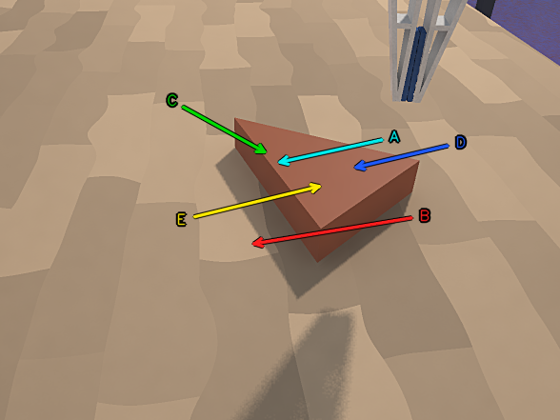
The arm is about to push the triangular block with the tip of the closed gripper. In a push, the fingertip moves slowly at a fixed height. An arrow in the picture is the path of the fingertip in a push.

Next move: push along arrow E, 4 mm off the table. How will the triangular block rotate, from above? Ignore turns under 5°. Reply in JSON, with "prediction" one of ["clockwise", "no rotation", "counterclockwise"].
{"prediction": "no rotation"}

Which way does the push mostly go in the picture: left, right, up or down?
right
